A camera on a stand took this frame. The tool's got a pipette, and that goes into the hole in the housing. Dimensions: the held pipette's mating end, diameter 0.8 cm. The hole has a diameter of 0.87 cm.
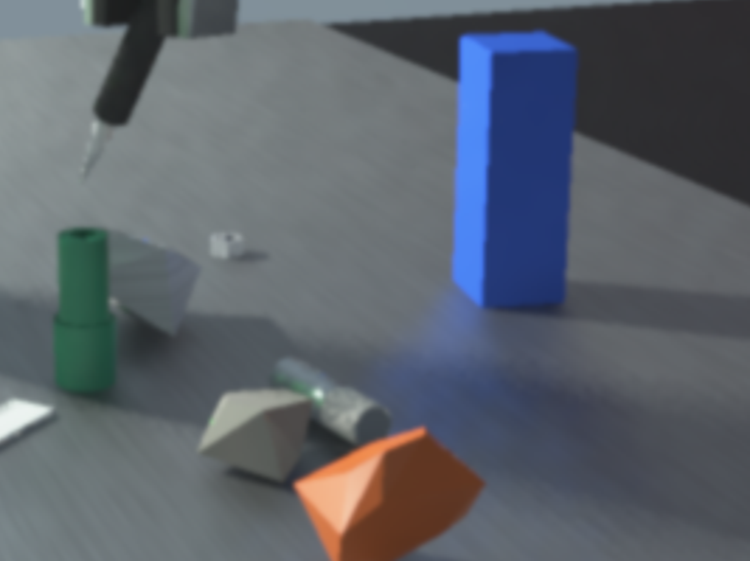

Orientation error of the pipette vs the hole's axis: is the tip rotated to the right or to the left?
Left

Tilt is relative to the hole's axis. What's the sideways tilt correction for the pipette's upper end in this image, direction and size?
Left, 20°

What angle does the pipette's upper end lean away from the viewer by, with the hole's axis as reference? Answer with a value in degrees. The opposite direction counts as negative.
-22

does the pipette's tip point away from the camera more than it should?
yes

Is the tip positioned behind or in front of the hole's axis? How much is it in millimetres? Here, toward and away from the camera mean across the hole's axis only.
Can't tell exactly from this view: somewhere between 11 mm in front and 3 mm behind. A closer look or another angle would help.

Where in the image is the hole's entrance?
(82, 234)

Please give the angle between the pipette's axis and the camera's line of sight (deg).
56 degrees

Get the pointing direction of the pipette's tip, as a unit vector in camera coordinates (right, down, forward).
[-0.34, 0.75, 0.57]

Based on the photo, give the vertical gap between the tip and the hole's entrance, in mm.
17 mm

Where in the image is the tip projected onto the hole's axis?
(81, 183)

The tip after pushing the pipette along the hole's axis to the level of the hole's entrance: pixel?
(81, 233)

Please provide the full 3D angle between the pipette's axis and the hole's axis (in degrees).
30 degrees
